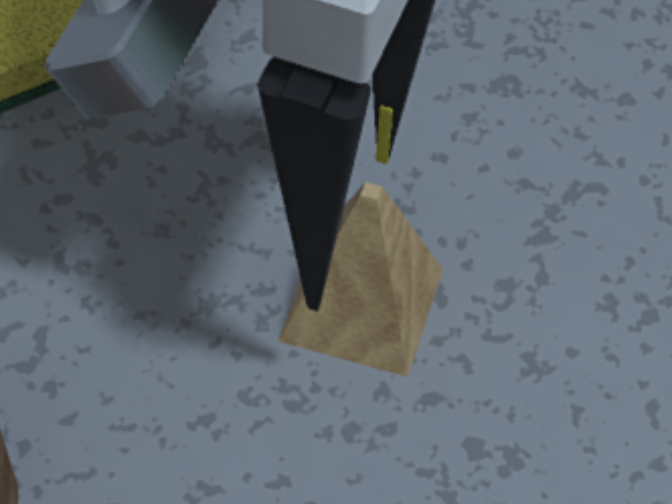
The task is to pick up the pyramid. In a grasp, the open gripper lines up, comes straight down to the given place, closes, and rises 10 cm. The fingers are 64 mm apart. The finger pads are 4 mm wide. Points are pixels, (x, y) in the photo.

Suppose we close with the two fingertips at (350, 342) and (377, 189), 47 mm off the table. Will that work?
Yes.
